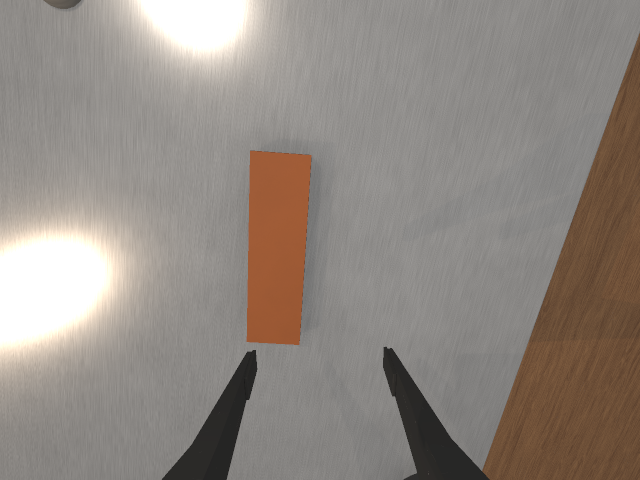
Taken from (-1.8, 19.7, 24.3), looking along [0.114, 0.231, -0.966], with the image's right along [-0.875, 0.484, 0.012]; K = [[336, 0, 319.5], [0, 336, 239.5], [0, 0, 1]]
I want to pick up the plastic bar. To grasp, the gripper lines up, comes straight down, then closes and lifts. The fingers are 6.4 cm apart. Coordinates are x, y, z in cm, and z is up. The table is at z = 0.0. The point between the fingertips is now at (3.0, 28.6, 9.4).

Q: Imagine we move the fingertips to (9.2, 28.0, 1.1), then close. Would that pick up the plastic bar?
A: No.
